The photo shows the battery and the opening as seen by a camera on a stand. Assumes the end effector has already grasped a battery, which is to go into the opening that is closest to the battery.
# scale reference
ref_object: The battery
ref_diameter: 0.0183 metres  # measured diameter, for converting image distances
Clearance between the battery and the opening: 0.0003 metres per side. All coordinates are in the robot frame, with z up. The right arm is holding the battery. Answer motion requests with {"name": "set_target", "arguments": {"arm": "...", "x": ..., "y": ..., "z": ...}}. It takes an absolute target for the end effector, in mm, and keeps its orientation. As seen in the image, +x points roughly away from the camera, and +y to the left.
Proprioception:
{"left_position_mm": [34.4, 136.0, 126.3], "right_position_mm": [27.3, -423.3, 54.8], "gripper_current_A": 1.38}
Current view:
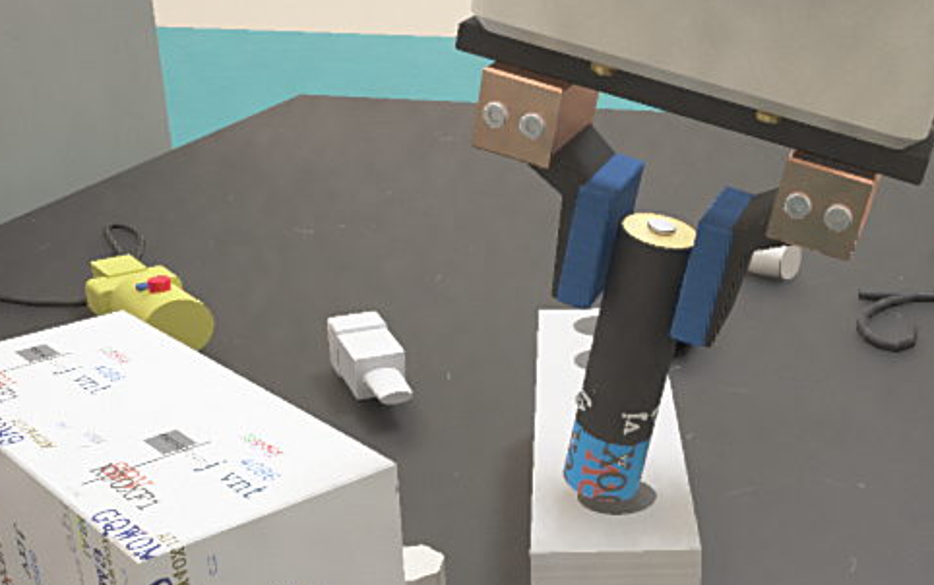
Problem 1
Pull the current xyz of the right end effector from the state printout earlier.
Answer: [27.3, -423.3, 54.8]
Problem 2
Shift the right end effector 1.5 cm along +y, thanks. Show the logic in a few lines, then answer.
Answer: Now at [27.3, -423.3, 54.8]
Move by [0.0, 15.0, 0.0]
x: 27.3 + 0.0 = 27.3
y: -423.3 + 15.0 = -408.3
z: 54.8 + 0.0 = 54.8
Answer: {"name": "set_target", "arguments": {"arm": "right", "x": 27.3, "y": -408.3, "z": 54.8}}
